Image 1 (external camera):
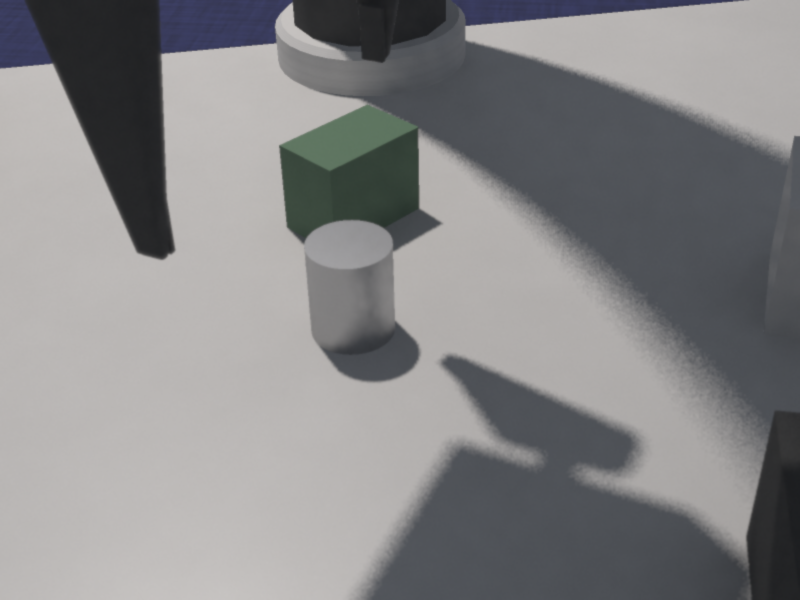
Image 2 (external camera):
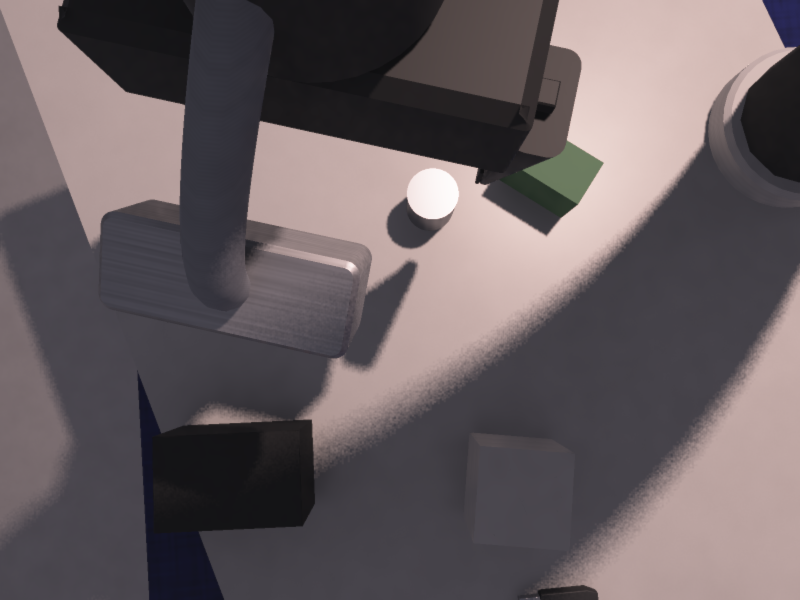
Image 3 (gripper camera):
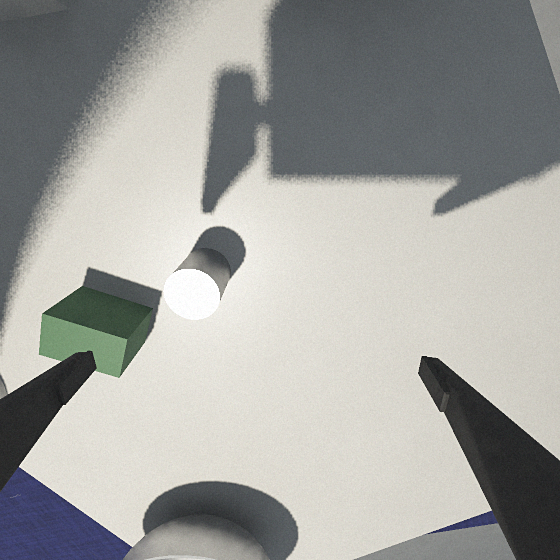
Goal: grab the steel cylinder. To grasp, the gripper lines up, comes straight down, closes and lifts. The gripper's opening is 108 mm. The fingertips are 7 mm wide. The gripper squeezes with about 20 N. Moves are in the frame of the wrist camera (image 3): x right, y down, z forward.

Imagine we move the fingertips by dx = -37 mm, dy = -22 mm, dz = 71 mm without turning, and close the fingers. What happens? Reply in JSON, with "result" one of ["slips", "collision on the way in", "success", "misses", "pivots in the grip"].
{"result": "success"}

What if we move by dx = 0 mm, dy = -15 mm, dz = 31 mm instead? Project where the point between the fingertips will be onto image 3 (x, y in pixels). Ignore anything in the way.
(261, 307)

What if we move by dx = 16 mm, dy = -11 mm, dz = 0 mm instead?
(302, 327)
